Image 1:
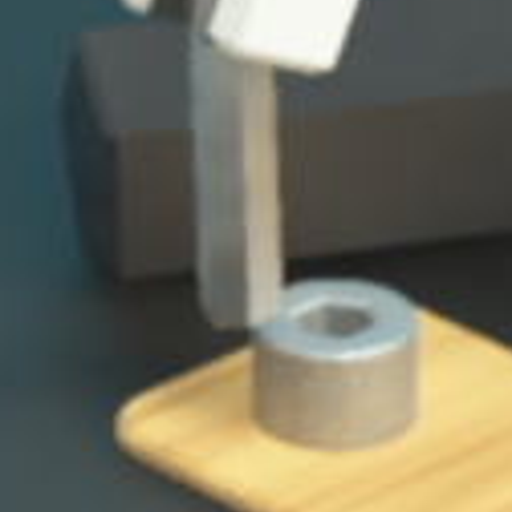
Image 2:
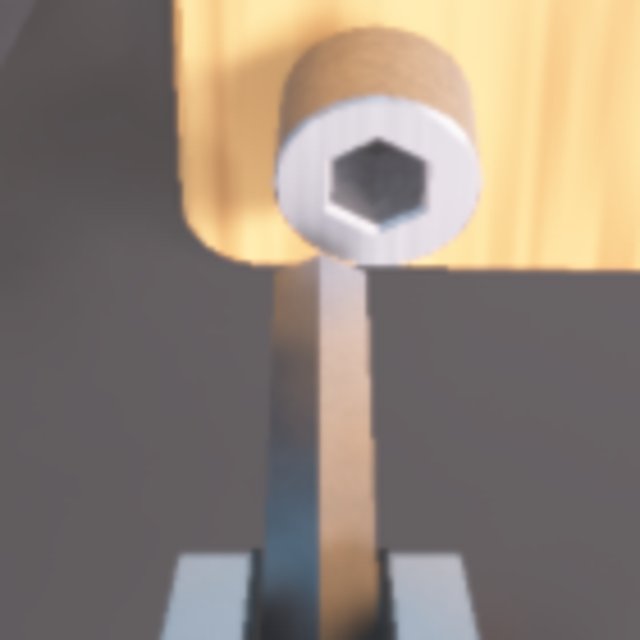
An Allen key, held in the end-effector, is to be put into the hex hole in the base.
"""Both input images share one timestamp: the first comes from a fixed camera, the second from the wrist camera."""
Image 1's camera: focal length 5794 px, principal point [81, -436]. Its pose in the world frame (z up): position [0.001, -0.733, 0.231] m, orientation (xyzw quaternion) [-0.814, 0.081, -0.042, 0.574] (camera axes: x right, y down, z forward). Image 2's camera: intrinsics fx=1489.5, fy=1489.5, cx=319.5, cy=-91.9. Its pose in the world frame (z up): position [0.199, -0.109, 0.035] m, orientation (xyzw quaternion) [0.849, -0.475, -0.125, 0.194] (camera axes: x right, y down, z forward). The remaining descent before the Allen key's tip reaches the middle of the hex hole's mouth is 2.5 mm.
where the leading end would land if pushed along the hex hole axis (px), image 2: [320, 269]
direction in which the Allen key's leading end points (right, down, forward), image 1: [0.04, 0.92, 0.39]

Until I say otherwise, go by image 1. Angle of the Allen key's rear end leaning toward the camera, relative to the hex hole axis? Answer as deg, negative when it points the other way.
3

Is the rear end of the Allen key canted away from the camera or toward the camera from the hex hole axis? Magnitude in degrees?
3 degrees toward
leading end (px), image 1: [241, 310]
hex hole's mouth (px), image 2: [377, 186]
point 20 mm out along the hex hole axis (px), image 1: [332, 159]
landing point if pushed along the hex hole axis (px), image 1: [241, 329]
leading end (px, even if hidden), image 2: [320, 287]
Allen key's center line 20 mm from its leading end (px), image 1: [235, 156]
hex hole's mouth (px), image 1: [334, 317]

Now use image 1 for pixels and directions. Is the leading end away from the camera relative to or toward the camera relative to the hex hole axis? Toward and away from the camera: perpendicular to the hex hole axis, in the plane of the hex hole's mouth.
toward

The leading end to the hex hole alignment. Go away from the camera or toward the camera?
away
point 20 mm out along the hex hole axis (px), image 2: [378, 343]
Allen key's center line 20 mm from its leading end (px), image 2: [320, 465]
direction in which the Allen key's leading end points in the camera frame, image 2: [0.00, -0.49, 0.87]

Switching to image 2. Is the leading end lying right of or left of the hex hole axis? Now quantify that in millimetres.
5.1 mm left

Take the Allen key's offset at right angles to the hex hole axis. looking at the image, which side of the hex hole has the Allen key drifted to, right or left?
left

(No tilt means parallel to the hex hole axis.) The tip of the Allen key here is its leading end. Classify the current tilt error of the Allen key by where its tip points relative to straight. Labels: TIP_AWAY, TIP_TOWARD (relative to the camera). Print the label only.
TIP_TOWARD
